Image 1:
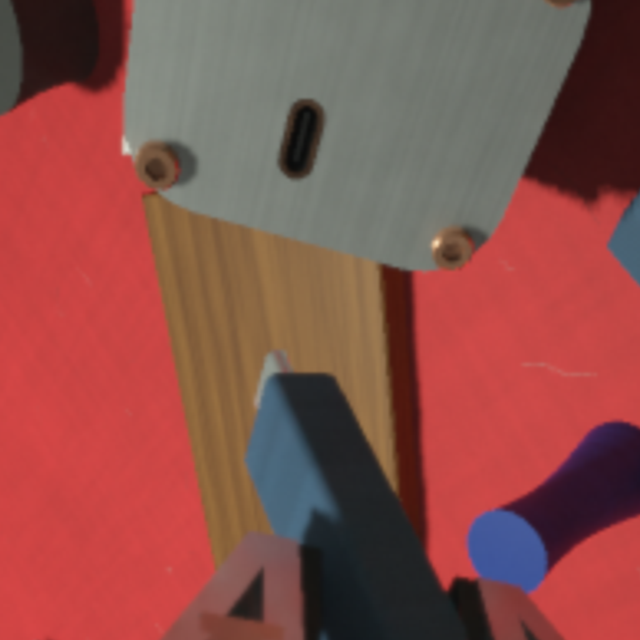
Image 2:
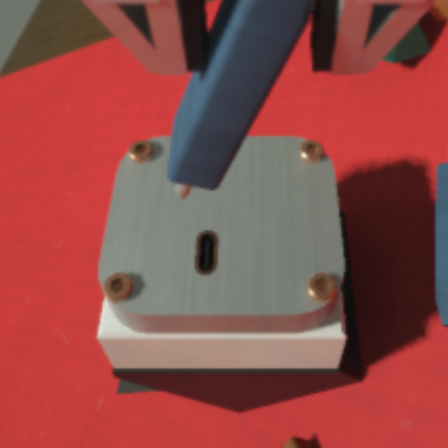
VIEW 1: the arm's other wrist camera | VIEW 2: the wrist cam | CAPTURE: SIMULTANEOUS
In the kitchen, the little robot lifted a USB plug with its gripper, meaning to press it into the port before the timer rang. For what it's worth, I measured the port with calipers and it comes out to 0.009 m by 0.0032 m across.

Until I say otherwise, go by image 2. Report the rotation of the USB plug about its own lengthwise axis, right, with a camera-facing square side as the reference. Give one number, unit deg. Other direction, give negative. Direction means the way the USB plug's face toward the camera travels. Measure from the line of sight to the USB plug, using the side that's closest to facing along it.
16
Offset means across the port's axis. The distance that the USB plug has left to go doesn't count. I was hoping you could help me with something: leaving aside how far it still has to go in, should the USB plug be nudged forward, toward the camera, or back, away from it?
back
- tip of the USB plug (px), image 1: (269, 378)
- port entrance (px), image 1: (301, 140)
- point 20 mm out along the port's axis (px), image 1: (297, 213)
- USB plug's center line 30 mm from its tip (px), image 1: (358, 571)
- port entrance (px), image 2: (206, 252)
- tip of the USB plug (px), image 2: (183, 177)
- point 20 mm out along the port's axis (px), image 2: (200, 206)
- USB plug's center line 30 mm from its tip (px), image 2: (241, 54)
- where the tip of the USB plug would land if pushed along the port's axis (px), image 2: (201, 286)
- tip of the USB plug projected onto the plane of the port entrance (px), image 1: (283, 195)
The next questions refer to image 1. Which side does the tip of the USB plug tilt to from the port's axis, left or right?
left
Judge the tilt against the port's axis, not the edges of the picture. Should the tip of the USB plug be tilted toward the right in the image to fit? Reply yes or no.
yes
